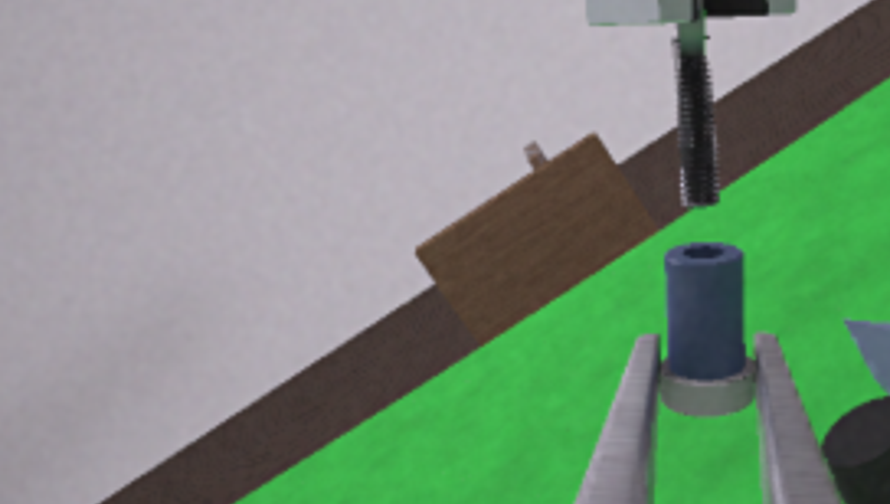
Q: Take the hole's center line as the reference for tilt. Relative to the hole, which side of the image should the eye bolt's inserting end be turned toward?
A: Left

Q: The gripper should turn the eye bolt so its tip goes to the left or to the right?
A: So the tip goes to the left.
